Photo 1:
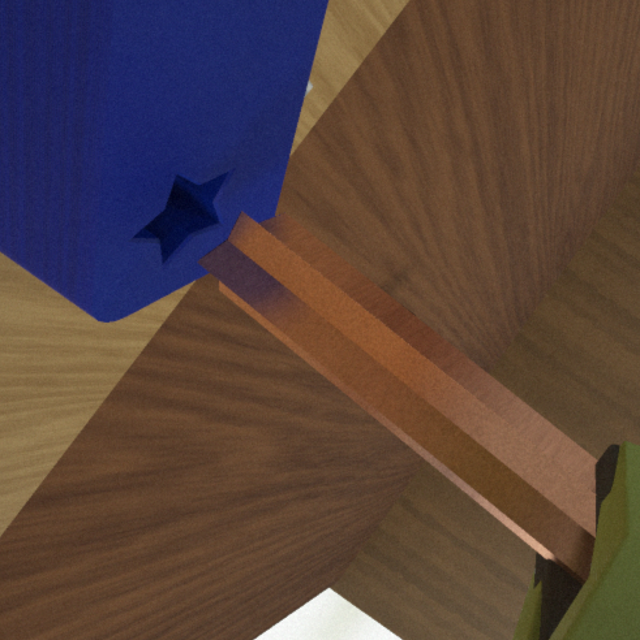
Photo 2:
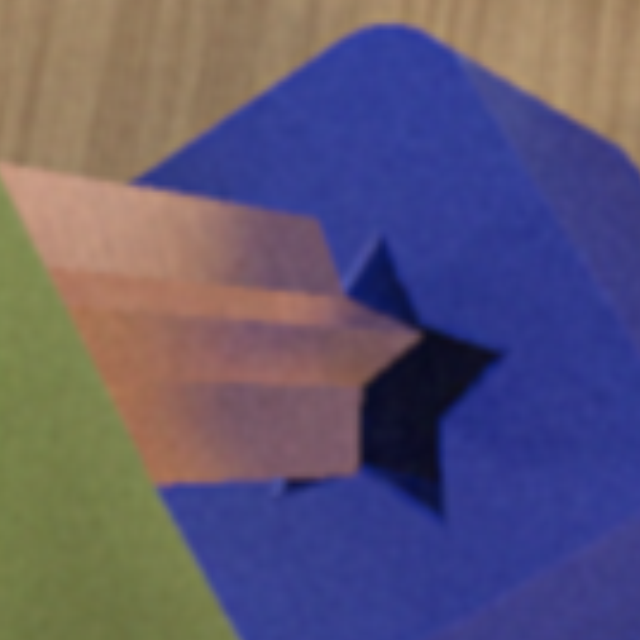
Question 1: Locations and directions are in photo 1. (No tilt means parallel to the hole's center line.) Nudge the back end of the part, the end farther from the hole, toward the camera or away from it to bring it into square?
Away from it

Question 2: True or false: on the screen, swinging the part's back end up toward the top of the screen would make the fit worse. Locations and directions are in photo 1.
False

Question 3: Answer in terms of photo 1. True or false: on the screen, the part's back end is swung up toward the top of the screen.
False

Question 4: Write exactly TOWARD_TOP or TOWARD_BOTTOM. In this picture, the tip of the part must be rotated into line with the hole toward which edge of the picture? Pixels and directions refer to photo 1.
TOWARD_BOTTOM

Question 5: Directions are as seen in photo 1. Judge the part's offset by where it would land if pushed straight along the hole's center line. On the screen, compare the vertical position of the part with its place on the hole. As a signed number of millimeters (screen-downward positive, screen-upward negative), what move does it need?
+1.1 mm

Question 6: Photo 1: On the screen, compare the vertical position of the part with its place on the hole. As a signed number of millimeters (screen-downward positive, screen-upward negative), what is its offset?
-1.1 mm

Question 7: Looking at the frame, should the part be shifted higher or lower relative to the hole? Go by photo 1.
Lower

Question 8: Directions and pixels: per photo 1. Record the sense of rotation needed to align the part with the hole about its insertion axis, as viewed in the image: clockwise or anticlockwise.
anticlockwise

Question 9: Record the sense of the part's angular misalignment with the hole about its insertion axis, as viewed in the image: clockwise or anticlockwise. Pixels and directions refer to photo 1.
clockwise

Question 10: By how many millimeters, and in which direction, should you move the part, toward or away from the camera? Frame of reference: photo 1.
0.9 mm toward the camera

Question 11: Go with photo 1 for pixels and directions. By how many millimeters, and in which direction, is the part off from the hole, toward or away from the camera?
0.9 mm away from the camera

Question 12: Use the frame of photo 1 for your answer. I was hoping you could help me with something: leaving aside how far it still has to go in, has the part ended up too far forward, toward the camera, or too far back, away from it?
back
